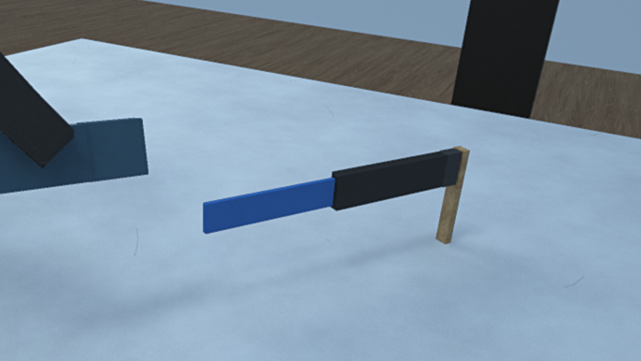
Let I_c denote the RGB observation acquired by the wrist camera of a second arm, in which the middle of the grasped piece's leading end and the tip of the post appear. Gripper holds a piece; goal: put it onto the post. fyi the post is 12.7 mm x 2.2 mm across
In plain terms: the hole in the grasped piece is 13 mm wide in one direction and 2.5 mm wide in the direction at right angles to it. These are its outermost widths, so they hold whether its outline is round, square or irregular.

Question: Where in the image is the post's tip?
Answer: (203, 218)

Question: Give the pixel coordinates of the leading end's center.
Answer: (141, 145)

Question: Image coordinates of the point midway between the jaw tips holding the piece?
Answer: (51, 159)

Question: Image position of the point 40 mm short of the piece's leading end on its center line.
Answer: (22, 159)

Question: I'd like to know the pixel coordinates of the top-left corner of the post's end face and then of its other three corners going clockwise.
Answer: (202, 204), (203, 205), (203, 232), (202, 231)

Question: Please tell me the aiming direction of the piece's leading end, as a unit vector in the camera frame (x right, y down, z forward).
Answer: [0.85, -0.19, 0.49]

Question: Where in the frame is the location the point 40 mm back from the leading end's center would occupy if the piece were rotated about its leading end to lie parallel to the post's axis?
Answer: (23, 162)

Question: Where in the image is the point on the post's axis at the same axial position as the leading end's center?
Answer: (150, 229)

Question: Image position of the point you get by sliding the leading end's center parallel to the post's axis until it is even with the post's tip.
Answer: (197, 138)

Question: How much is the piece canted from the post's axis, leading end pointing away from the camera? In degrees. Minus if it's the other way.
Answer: -0.3

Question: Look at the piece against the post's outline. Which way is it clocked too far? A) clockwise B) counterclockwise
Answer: B

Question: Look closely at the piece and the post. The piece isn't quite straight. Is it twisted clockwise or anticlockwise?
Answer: anticlockwise

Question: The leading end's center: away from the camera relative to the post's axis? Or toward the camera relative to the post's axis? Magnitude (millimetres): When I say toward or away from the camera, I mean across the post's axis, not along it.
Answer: Toward, 8.2 mm

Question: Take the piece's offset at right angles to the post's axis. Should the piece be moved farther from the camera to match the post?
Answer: Yes

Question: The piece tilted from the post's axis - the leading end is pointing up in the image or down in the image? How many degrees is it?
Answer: Down, 1.5°

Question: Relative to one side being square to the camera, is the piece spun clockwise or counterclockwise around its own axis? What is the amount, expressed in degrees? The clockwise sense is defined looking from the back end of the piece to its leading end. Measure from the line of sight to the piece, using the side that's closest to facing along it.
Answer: Clockwise, 5.0°

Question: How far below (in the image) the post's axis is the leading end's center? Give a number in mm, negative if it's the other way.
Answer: -30.1

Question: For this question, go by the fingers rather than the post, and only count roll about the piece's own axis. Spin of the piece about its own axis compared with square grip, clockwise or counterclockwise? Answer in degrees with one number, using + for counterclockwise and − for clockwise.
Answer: -18.8
